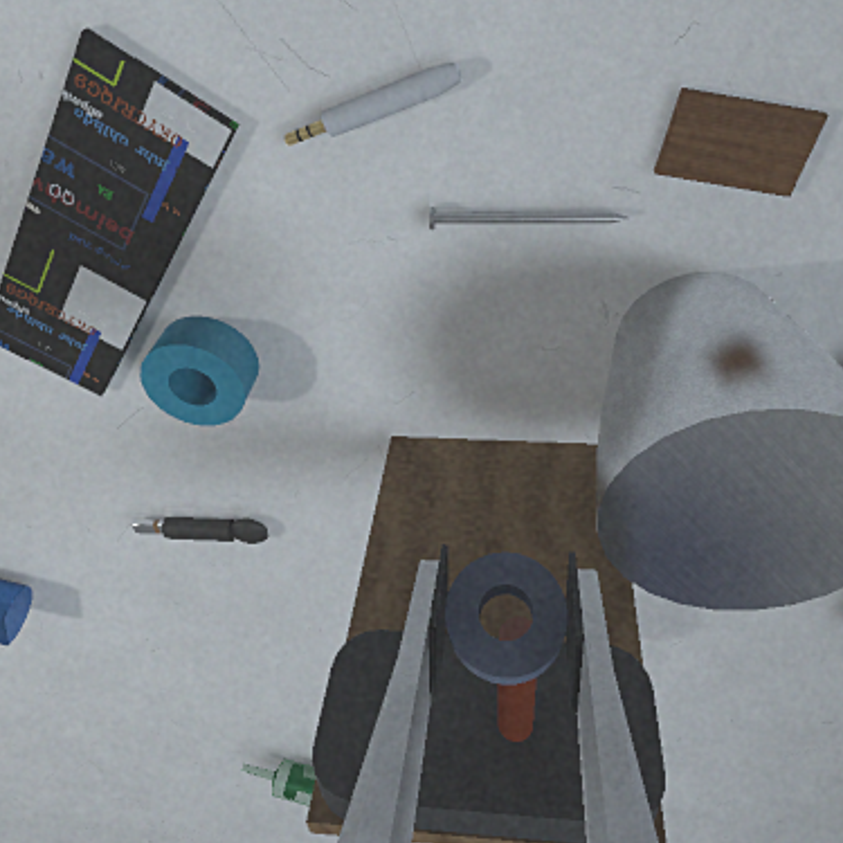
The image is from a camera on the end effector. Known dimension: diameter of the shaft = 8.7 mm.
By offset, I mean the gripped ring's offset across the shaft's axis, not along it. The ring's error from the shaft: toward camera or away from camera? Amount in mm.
Toward camera, 7 mm.
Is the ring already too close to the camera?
Yes
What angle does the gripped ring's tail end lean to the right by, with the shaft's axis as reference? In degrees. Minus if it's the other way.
0
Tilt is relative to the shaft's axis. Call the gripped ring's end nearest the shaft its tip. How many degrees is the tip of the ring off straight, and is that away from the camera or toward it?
19°, away from the camera
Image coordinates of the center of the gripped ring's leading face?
[506, 621]
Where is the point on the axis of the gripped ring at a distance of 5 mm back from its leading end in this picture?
[505, 614]
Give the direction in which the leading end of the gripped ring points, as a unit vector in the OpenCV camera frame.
[0.07, 0.56, 0.83]
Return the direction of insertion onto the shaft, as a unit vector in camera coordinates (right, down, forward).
[0.04, 0.79, 0.61]
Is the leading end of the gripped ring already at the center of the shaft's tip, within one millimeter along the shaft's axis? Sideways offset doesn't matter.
no
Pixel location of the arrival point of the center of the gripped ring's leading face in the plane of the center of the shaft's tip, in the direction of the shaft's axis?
[505, 663]
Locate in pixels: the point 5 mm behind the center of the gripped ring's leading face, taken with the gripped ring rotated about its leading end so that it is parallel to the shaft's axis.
[506, 606]
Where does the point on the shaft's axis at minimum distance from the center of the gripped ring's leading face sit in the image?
[521, 591]
